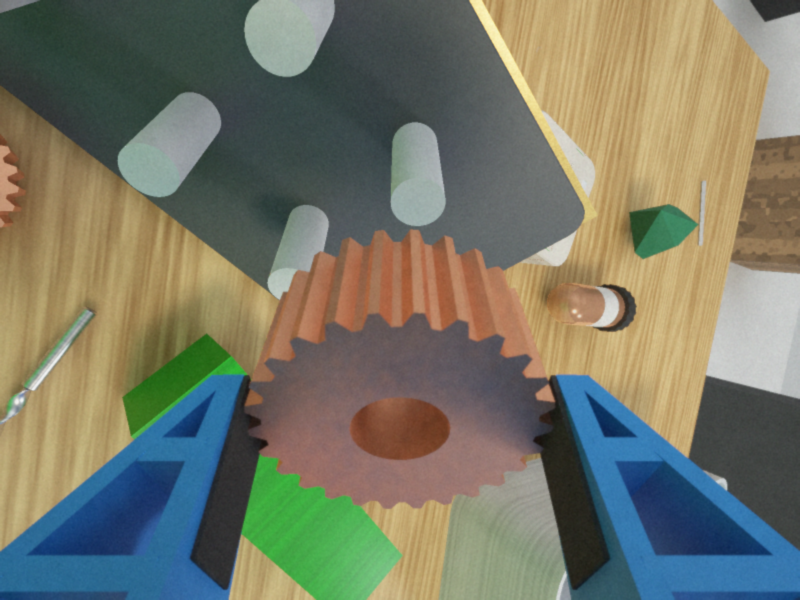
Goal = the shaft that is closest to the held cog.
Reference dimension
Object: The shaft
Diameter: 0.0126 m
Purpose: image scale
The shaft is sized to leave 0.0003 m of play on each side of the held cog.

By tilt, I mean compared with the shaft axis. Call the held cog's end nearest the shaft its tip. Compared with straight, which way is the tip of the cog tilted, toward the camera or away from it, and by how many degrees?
Away from the camera, 6°
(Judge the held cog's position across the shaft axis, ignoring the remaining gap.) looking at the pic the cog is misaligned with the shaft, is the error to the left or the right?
to the left
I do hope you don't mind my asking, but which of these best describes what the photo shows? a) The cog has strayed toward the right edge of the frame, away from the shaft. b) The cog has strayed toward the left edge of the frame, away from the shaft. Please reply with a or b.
b
